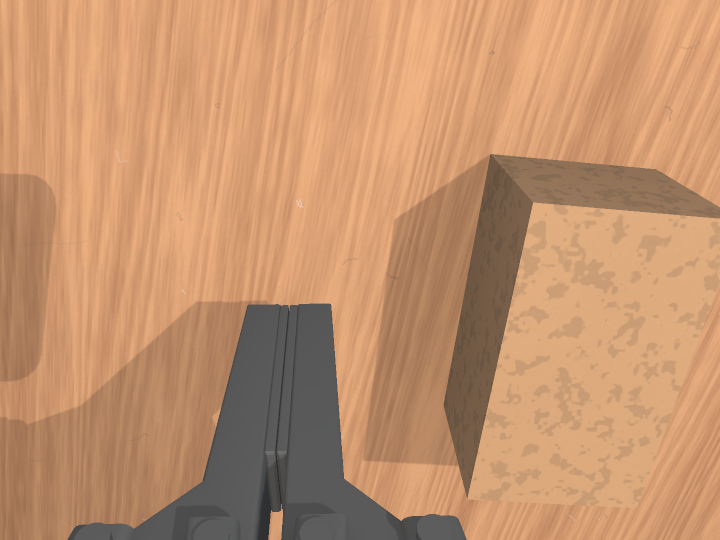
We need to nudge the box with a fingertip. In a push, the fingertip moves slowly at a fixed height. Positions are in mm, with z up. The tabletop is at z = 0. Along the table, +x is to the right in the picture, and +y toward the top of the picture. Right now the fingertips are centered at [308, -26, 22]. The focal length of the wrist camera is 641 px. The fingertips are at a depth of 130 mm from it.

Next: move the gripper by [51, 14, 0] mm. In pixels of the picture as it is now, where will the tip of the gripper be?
[547, 265]

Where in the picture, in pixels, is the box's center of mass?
[563, 330]

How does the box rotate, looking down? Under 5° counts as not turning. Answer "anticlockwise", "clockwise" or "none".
clockwise

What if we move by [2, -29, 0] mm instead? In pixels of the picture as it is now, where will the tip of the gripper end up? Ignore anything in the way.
[307, 447]

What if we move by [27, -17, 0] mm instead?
[418, 398]

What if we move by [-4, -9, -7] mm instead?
[275, 350]
